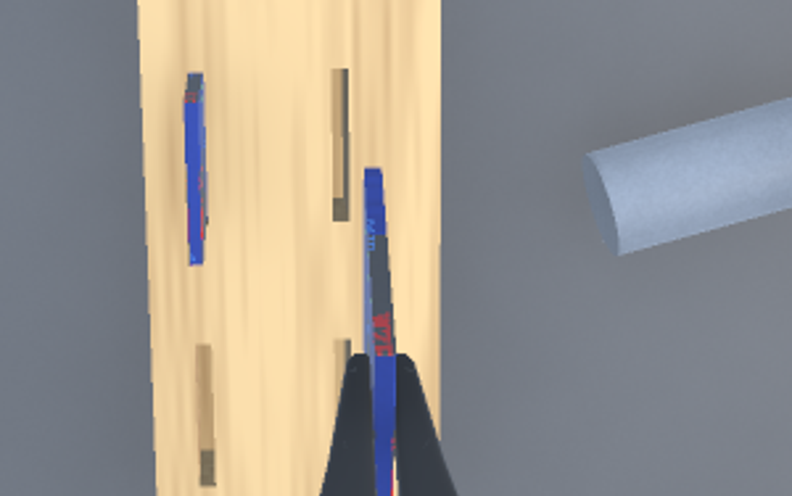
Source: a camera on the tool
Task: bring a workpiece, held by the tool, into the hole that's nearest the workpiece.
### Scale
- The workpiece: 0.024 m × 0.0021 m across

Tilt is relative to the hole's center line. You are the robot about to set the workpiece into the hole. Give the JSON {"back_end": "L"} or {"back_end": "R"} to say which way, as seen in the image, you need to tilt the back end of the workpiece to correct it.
{"back_end": "R"}
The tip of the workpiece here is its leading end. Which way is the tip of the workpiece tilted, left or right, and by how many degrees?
Right, 8.9 degrees
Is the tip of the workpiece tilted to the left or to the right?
The tip is tilted to the right.
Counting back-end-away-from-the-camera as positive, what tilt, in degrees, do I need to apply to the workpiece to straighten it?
-17.0 degrees
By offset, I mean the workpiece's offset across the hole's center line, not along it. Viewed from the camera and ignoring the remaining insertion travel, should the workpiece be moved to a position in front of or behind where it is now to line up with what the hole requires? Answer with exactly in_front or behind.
in_front
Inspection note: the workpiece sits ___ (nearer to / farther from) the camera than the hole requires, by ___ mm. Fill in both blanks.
Farther from, 1.1 mm
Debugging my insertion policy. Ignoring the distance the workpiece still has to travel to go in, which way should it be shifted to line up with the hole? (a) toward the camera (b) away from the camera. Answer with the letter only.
a
